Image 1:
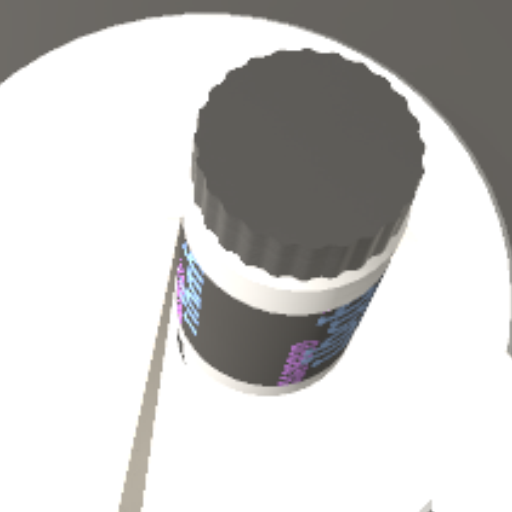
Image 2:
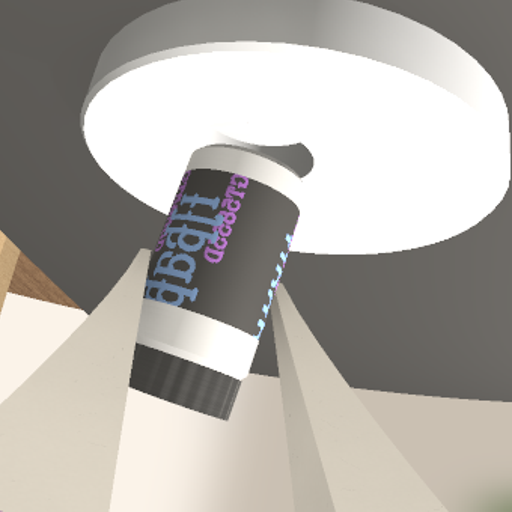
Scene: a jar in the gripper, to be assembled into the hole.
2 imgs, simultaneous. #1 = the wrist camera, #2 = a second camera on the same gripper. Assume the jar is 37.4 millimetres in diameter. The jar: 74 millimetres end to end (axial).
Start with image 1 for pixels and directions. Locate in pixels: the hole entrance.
(269, 326)
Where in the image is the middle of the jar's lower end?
(264, 315)
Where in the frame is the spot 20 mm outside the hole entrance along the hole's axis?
(267, 301)
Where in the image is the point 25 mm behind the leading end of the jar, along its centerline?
(276, 270)
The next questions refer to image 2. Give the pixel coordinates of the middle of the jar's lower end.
(250, 170)
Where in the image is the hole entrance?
(250, 155)
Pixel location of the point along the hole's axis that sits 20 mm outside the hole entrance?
(238, 214)
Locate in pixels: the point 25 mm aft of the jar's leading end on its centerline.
(224, 244)
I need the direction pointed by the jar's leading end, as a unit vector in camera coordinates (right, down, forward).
[0.33, -0.84, 0.43]
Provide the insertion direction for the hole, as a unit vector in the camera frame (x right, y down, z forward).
[0.20, -0.84, 0.51]
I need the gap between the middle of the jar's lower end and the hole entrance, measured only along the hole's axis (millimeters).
4.5 mm
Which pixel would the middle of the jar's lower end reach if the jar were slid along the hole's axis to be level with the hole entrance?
(252, 157)
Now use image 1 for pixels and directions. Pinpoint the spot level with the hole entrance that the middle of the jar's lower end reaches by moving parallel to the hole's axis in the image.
(264, 321)
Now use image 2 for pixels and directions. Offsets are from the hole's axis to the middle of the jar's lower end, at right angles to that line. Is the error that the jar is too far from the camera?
Yes
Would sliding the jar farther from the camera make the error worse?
Yes
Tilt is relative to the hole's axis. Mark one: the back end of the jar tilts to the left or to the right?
left
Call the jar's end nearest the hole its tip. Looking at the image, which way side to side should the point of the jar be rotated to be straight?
Left
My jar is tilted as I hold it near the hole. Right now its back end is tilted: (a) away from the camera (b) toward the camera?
a
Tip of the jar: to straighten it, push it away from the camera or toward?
Away
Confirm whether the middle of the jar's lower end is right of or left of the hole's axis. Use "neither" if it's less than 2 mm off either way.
neither
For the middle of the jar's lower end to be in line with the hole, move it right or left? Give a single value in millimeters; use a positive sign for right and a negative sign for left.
-0.8
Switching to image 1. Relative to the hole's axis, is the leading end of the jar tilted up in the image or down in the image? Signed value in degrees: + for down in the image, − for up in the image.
6
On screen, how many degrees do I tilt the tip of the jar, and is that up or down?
6°, up
